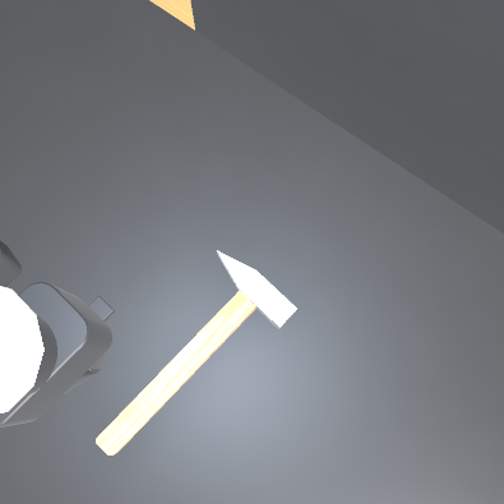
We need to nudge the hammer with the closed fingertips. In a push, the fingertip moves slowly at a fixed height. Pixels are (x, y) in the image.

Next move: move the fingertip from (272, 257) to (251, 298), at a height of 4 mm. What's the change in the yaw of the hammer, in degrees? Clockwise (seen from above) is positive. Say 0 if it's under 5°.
0

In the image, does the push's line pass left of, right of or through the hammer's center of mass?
Through it

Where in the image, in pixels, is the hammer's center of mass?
(249, 301)

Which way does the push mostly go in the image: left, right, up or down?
down
